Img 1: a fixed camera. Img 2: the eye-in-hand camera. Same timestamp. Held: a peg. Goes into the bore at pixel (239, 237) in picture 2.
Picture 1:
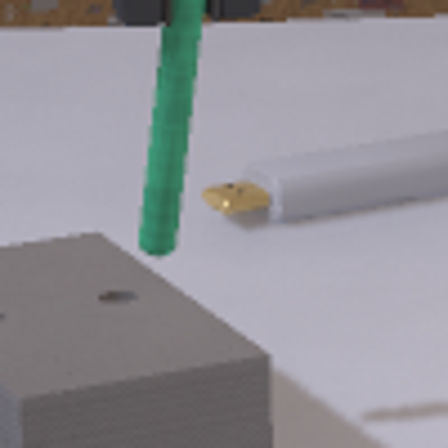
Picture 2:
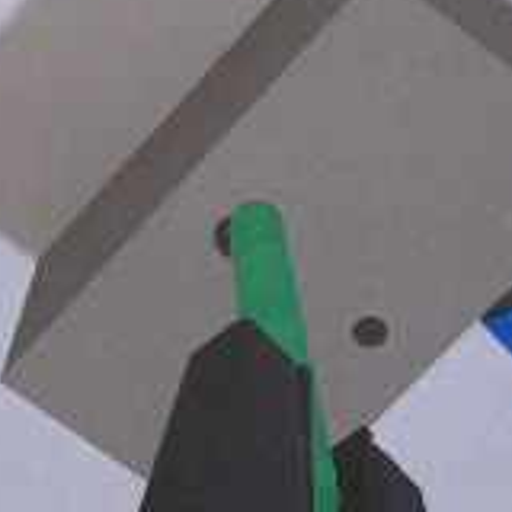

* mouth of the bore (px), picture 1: [118, 296]
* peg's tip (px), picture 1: [156, 249]
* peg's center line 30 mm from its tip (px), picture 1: [183, 14]
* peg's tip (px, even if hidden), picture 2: [255, 223]
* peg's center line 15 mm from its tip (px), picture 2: [269, 312]
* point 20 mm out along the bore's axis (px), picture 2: [226, 407]
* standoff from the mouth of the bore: 6.9 mm
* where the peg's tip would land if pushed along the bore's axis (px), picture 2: [258, 175]
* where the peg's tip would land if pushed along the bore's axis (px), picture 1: [158, 307]

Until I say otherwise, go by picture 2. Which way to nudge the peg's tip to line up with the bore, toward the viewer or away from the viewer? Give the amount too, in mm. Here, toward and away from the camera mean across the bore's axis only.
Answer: away, 6.4 mm

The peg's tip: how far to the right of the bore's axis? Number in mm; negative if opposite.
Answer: 1.3

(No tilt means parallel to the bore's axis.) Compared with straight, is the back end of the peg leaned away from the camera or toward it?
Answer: Toward the camera

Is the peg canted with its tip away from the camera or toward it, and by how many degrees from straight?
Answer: Tip away from the camera, 12°

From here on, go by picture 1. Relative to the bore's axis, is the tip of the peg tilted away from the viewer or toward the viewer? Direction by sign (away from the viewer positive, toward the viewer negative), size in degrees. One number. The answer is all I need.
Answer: 11
